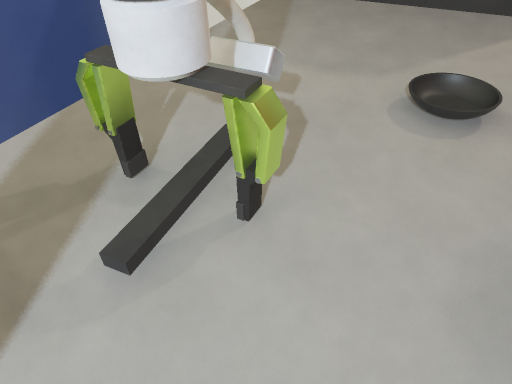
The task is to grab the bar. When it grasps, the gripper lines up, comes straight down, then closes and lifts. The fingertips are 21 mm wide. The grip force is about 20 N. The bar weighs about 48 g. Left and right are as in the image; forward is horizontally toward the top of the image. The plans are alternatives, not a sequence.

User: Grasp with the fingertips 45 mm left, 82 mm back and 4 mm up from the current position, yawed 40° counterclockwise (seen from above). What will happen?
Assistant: It slips out as the fingers close.

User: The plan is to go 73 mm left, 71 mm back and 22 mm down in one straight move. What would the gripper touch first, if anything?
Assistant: The table

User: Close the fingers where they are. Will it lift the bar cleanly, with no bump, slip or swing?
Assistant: Yes
